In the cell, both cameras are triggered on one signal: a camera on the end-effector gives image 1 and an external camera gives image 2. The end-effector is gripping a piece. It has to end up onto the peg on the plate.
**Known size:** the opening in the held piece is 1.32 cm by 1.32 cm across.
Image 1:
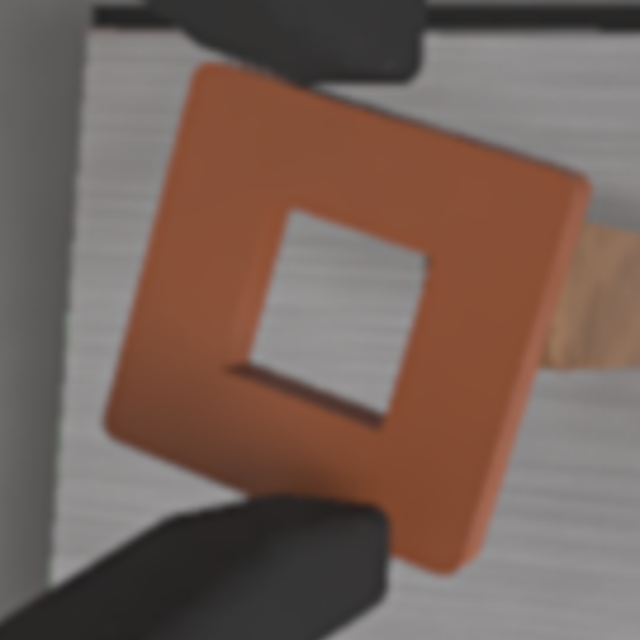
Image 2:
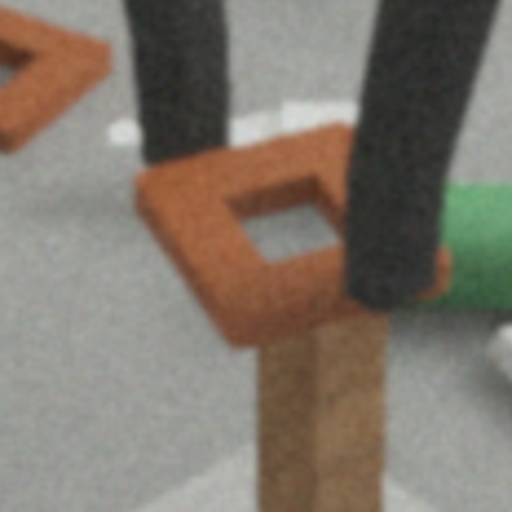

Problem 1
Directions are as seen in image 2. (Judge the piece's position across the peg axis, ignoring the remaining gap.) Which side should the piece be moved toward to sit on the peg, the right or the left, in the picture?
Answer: right
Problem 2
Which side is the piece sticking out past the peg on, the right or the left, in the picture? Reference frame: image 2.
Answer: left
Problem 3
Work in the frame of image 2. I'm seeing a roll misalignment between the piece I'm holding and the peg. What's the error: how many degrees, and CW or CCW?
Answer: 15.2° CW
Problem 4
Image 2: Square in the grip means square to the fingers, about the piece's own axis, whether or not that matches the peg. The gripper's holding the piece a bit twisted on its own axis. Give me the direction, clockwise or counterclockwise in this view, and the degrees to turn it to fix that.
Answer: Counterclockwise, 15.2°
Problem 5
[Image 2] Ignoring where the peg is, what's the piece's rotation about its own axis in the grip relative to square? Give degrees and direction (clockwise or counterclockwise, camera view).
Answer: 15.2° clockwise
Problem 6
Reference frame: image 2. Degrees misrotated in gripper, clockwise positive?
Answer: +15.2°
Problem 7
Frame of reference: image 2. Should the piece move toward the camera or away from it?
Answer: away
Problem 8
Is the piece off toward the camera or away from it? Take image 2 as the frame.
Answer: toward
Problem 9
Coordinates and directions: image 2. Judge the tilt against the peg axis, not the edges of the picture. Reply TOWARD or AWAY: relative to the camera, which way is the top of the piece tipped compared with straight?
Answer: TOWARD
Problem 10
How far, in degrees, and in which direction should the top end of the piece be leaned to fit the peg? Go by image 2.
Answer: 4.1° to the left
